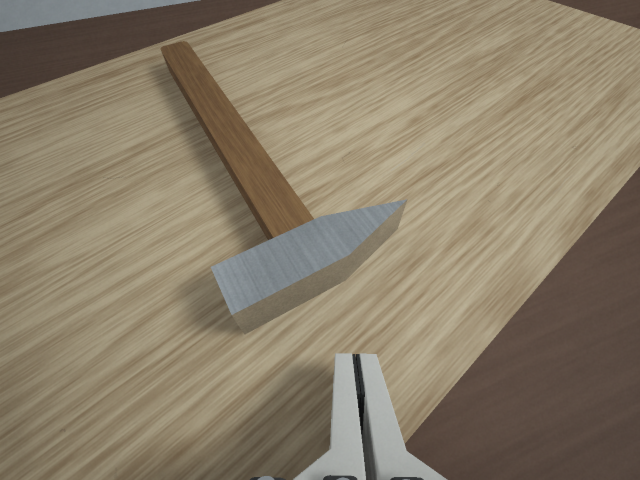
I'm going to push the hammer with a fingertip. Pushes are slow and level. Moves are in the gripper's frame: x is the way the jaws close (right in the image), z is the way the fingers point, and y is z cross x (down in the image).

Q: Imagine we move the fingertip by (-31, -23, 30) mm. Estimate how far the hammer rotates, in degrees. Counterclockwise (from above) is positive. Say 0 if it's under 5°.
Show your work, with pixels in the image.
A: The push goes from (354, 377) to (274, 276).
In the image, it goes mostly up.
The center of mass is at (290, 239).
The push's line passes left of the center of mass.
Pushing up, left of the center of mass, turns it clockwise.
Answer: -19

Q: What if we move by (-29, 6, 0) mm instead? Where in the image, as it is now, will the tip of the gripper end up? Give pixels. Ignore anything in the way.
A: (268, 389)

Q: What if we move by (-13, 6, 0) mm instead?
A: (314, 391)

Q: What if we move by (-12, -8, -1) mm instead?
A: (317, 356)

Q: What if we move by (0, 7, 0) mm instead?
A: (353, 393)
